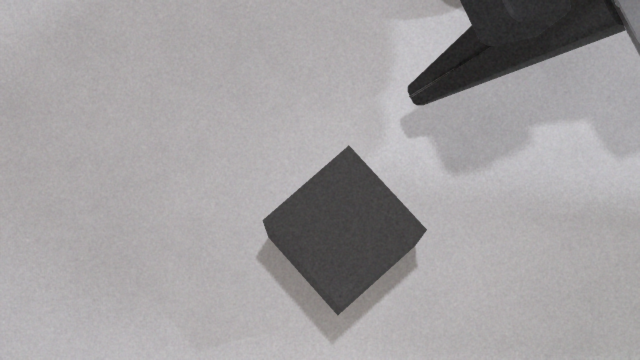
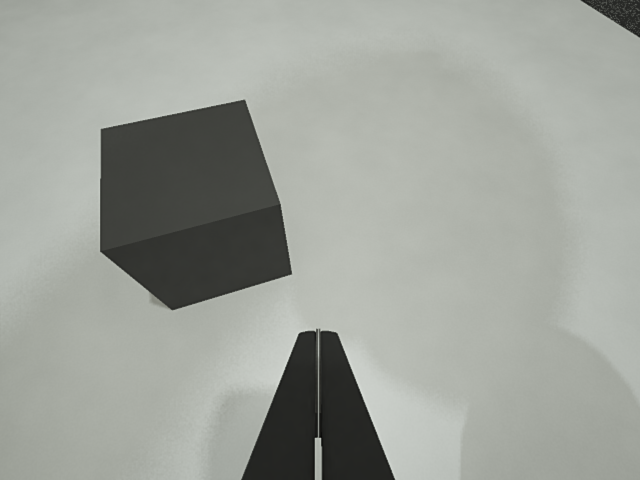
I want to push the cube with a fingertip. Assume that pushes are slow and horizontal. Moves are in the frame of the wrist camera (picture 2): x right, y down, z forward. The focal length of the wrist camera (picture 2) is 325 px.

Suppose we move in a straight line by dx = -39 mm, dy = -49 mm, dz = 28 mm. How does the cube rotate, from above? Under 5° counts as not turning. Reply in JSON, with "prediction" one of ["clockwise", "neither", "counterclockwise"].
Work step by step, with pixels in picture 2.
The push goes from (318, 339) to (222, 195).
In picture 2, it goes mostly up.
The center of mass is at (207, 209). Projected to the push's height, it's at (193, 183).
The push's line passes right of the center of mass.
Pushing up, right of the center of mass, turns it counterclockwise.
Answer: {"prediction": "counterclockwise"}
